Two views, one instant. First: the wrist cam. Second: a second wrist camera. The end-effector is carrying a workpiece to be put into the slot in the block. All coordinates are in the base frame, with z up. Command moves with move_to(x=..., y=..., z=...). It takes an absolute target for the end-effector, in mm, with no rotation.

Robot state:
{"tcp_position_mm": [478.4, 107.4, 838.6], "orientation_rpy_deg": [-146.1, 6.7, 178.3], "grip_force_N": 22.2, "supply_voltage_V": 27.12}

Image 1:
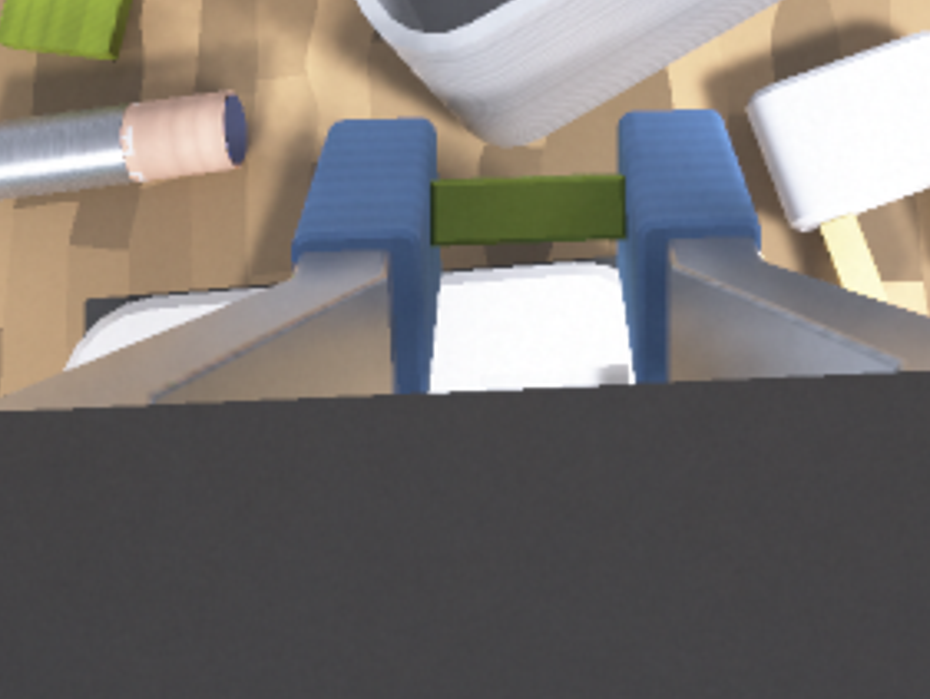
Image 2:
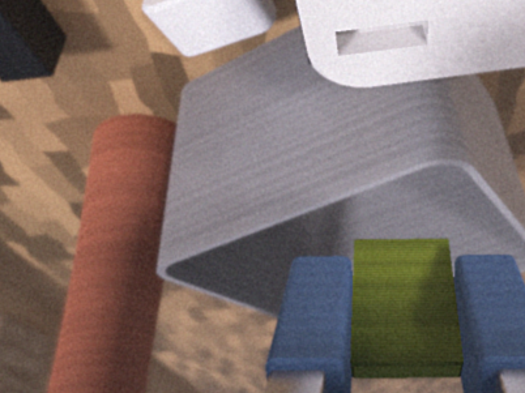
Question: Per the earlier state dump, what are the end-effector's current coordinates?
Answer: [478.4, 107.4, 838.6]
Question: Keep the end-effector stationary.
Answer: move_to(x=478.4, y=107.4, z=838.6)
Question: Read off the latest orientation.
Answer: [-146.1, 6.7, 178.3]
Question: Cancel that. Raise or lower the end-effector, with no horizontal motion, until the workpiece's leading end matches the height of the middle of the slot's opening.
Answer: move_to(x=478.4, y=107.4, z=802.6)
